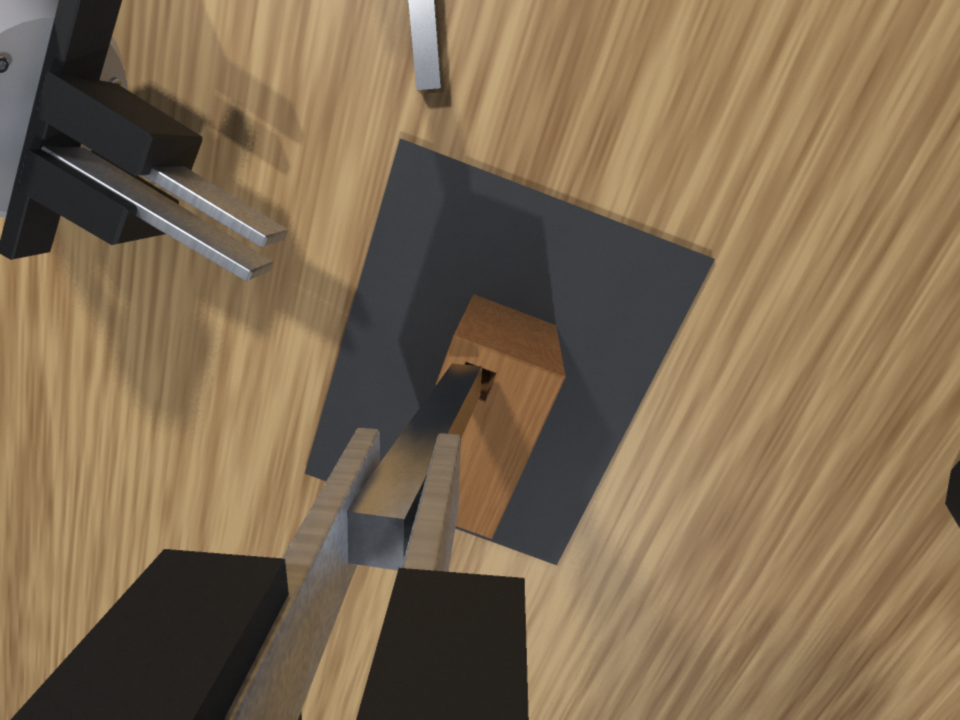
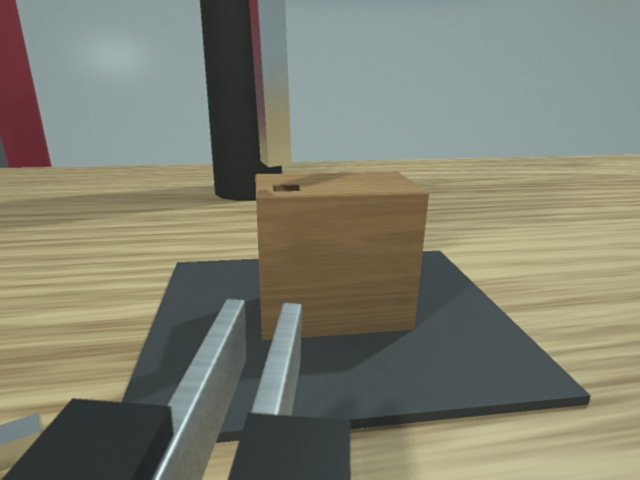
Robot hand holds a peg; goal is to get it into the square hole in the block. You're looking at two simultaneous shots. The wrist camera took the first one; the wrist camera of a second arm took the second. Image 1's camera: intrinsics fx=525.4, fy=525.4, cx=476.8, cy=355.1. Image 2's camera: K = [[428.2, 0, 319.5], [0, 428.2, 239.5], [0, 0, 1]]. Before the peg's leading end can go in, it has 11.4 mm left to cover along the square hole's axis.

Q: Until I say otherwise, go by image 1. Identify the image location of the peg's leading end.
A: (466, 379)

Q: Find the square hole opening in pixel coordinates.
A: (475, 381)

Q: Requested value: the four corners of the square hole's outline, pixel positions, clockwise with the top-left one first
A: (465, 362), (496, 373), (485, 401), (455, 390)

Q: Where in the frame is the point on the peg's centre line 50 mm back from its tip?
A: (428, 446)

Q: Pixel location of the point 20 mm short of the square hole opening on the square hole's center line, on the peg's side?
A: (469, 405)

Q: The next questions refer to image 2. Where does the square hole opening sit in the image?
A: (286, 187)

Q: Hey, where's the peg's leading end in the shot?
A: (276, 162)

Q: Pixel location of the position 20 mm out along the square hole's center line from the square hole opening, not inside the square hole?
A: (285, 139)

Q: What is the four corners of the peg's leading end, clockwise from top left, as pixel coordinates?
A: (260, 161), (282, 158), (291, 163), (268, 167)

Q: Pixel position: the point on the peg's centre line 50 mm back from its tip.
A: (268, 22)

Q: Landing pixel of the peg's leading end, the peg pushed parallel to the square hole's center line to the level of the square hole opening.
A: (276, 190)

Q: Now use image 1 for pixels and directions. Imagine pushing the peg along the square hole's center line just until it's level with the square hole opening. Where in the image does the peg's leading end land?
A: (469, 367)

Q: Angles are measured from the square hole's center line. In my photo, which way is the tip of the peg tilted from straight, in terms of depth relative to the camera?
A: Away from the camera

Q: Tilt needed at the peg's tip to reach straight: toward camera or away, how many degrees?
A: Toward, 2°

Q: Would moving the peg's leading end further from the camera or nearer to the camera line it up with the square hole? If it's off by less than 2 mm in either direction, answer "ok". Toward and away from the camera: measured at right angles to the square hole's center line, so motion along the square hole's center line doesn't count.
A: further

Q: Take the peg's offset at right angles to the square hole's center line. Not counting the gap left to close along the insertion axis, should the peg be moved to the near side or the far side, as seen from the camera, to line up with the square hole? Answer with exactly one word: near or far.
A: far

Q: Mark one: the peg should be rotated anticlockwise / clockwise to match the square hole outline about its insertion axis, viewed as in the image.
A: clockwise

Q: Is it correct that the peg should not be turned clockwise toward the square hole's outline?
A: No

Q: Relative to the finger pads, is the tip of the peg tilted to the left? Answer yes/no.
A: no

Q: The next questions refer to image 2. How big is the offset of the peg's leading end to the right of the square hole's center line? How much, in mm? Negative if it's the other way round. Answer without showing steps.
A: -4.0

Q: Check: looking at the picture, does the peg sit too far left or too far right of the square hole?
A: Too far left
